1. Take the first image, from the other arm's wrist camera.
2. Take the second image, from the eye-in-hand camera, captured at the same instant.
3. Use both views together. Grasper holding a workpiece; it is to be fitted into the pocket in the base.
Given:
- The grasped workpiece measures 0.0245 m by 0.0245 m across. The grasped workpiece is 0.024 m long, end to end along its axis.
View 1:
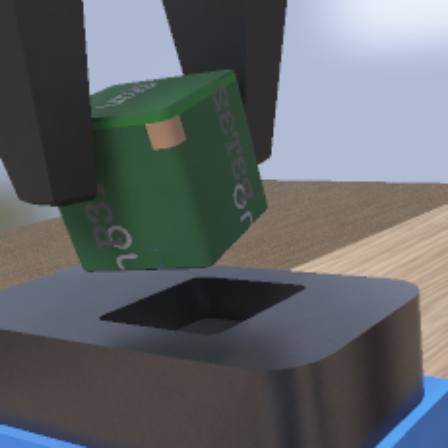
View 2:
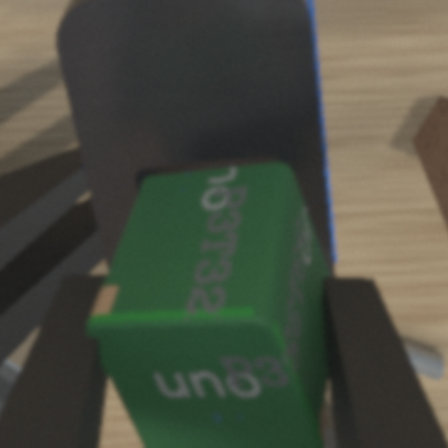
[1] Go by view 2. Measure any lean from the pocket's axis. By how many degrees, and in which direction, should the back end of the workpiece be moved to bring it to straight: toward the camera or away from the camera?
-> 2°, toward the camera
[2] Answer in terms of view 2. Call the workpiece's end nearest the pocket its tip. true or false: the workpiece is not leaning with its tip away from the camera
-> true
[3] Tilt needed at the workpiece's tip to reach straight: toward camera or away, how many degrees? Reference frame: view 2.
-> Away, 2°
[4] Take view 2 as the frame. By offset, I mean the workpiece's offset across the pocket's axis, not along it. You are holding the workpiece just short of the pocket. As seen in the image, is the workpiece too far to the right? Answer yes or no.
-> Yes
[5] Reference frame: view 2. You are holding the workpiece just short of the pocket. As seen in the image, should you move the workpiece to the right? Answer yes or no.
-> No
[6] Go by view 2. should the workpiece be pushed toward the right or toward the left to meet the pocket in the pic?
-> toward the left
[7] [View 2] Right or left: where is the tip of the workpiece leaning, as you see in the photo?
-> right
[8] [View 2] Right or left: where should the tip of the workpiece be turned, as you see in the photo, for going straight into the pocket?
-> left
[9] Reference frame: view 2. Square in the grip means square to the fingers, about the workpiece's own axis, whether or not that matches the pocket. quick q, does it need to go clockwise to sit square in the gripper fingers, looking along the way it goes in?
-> yes
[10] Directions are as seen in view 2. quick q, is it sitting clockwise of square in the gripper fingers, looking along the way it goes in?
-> no
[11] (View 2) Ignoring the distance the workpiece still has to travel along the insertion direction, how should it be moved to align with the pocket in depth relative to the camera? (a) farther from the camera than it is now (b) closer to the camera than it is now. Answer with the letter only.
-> a
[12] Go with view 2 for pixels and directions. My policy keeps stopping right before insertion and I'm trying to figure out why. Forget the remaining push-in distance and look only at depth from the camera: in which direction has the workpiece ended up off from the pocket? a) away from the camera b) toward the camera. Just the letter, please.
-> b
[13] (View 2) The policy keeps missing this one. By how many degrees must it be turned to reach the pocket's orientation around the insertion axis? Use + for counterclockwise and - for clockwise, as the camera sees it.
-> -12°
